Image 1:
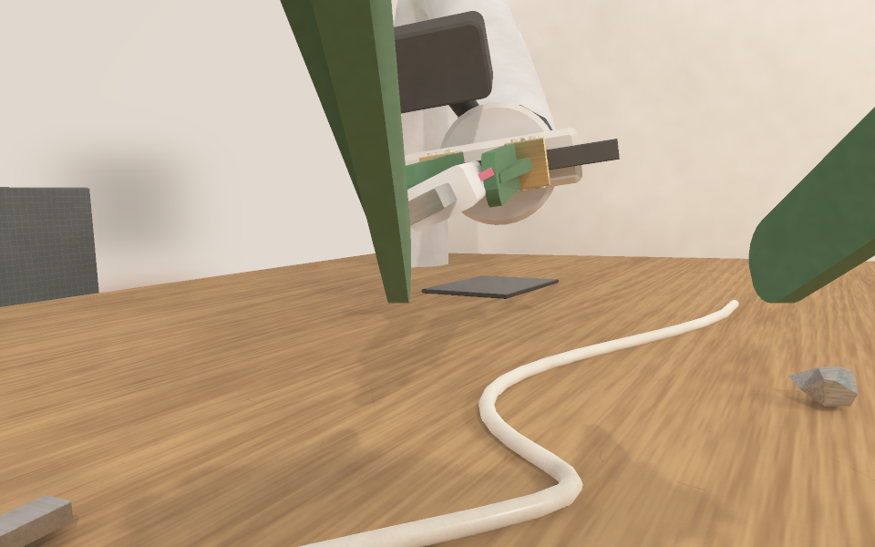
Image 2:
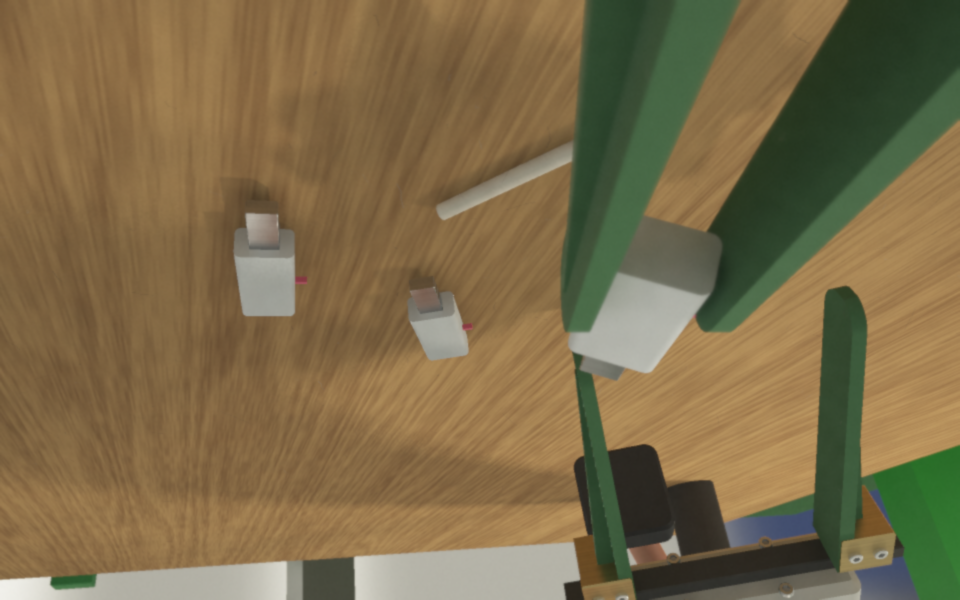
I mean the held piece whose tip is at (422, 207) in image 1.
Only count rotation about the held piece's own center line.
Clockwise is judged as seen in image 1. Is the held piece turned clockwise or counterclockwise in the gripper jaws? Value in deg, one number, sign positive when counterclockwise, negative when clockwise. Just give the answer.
17.8
